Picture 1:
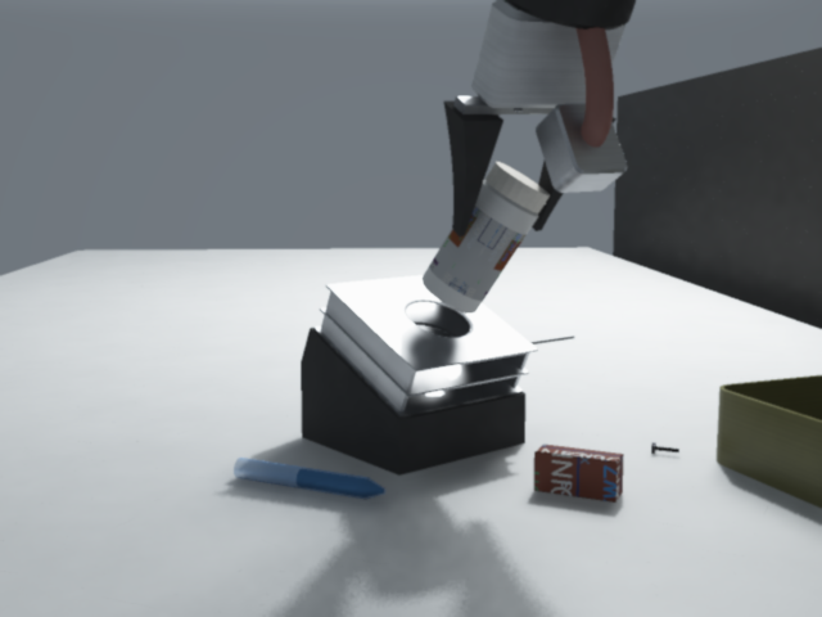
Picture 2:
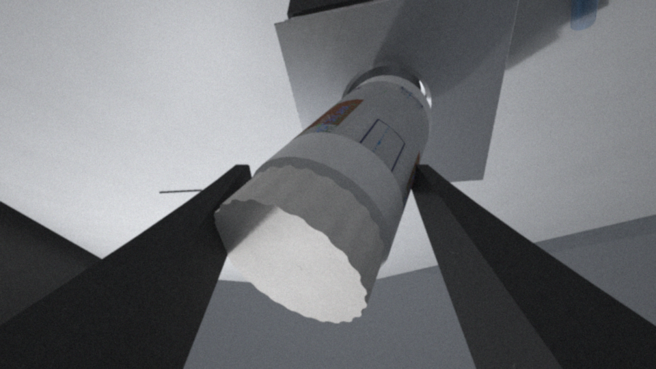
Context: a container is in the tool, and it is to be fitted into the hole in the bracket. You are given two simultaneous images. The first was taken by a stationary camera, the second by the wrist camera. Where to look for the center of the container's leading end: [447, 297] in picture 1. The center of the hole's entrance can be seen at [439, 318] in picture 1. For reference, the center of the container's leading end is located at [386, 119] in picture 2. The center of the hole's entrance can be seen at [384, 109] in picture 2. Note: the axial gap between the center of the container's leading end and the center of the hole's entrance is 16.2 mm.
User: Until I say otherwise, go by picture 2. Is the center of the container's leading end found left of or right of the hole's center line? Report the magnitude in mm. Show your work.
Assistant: Leading end at [386, 119], hole at [384, 109]
Gap along the axis ≈ 16.2 mm
Pushed straight in, it lands at [385, 107]
Its miss has a component of 1.0 px right
Scale that way ≈ 2.01 px/mm
Offset = 1.0 / 2.01 = 0.5 mm
Final answer: right, 0.5 mm
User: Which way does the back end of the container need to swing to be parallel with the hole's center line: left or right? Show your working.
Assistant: Leading end at [386, 119]
50 mm back along its center line: [345, 178]
If it were straight, that would be at [395, 185]
The difference has a component of 48.1 px left
At about 3.22 px/mm, that's 48.1 / 3.22 = 14.9 mm
Its back end leans asin(14.9 / 50) = 17° that way, so its leading end points right
Final answer: right
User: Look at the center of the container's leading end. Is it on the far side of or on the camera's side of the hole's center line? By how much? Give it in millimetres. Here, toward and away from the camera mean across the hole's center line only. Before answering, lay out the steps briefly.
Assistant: Picture 2: leading end at [386, 119], hole at [384, 109]
Picture 1: leading end at [447, 297], hole at [439, 318]
Let g be the gap along the axis, d the offset away from picture 2's camera, and s the offset to the right in picture 2
s ≈ 0.5 mm
In picture 2 it looks 4.6 mm out along the axis: 0.36 g + 0.93 d = 4.6
In picture 1 it looks 13.9 mm out along the axis: 0.89 g + 0.29 d - 0.35 s = 13.9
Solving: g = 16.3 mm, d = -1.3 mm
Final answer: camera's side, 1.3 mm
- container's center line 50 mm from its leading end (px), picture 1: [490, 229]
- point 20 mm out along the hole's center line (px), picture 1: [448, 290]
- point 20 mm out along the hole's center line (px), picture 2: [386, 126]
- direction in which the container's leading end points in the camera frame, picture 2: [0.41, -0.56, 0.72]
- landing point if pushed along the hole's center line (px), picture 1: [440, 319]
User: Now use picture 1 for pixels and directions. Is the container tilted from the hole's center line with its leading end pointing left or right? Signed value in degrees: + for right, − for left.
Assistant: -14
